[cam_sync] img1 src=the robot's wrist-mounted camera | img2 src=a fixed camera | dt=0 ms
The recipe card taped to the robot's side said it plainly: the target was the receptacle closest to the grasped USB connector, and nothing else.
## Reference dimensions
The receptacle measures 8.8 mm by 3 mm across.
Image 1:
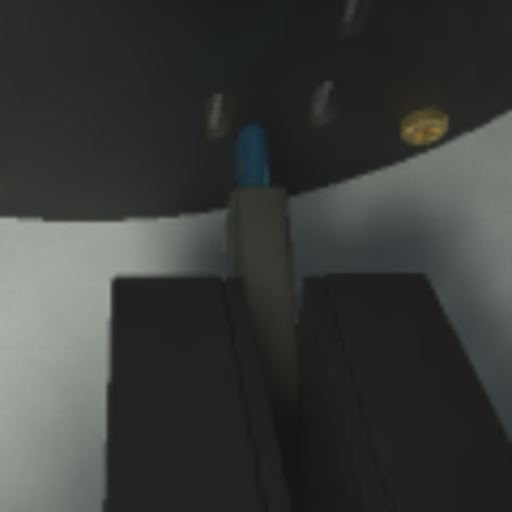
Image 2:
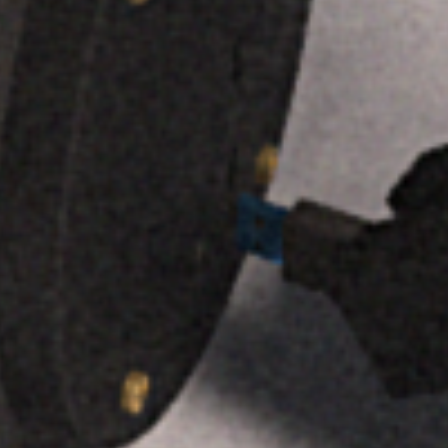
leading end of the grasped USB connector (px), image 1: (248, 145)
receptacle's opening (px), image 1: (218, 116)
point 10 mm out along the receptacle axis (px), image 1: (237, 206)
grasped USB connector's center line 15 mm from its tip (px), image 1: (258, 286)
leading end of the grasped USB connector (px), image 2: (239, 221)
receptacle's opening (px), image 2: (201, 229)
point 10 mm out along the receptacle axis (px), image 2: (279, 249)
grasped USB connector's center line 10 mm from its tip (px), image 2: (313, 246)
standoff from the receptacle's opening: 4.0 mm
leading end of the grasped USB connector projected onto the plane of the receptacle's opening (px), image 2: (207, 213)
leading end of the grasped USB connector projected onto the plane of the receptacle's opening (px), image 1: (240, 109)
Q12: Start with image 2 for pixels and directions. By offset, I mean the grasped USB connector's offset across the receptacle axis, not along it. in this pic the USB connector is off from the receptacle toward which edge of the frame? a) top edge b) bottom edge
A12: a
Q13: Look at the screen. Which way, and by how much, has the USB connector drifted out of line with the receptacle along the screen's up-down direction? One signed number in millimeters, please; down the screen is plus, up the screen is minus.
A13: -2.1 mm
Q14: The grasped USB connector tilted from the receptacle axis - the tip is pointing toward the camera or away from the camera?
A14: away
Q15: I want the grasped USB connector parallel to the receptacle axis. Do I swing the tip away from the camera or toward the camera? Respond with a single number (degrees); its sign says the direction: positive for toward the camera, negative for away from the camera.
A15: +6
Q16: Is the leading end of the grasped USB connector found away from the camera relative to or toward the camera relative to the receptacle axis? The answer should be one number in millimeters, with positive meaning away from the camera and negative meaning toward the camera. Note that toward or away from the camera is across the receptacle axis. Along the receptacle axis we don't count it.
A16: +1.1
